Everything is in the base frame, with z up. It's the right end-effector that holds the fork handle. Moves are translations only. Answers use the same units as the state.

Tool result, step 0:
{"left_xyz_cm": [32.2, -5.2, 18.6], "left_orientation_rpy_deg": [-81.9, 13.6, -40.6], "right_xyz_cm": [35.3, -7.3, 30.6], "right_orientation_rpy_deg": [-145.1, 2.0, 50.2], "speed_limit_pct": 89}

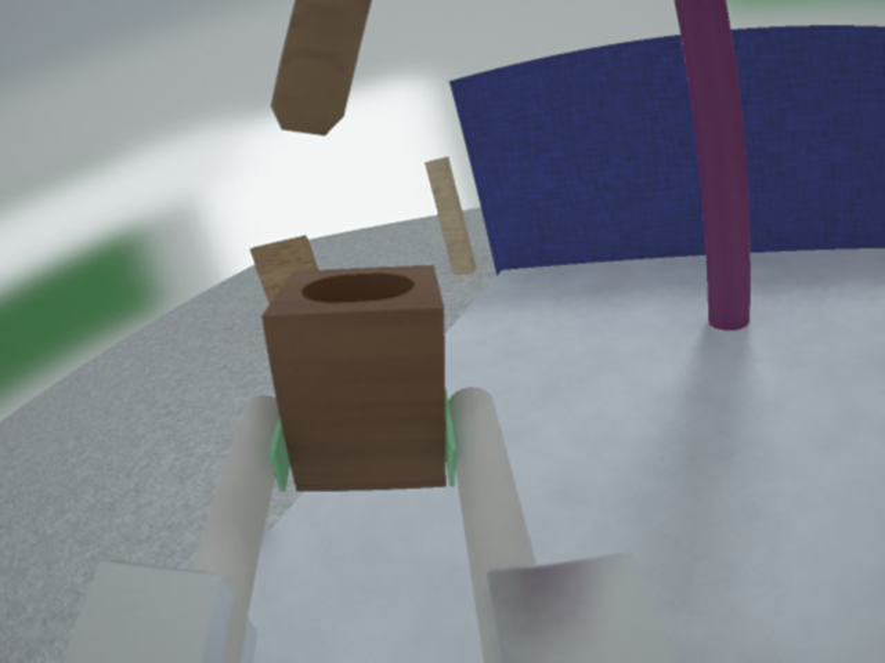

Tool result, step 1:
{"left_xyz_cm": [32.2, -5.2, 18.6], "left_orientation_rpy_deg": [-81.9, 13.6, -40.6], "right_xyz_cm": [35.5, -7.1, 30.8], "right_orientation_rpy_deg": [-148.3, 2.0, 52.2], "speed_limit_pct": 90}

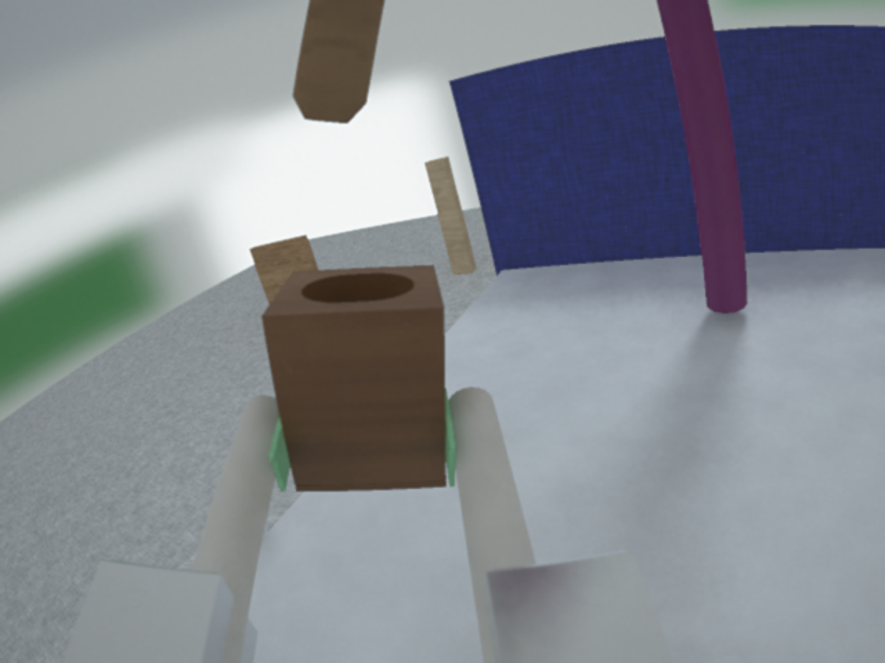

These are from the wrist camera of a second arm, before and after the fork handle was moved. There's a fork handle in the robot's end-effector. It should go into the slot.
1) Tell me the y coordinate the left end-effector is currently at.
-5.2 cm
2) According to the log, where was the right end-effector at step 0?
[35.3, -7.3, 30.6]
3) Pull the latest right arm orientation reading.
[-148.3, 2.0, 52.2]
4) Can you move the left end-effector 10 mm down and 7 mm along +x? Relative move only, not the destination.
[0.7, 0.0, -1.0]
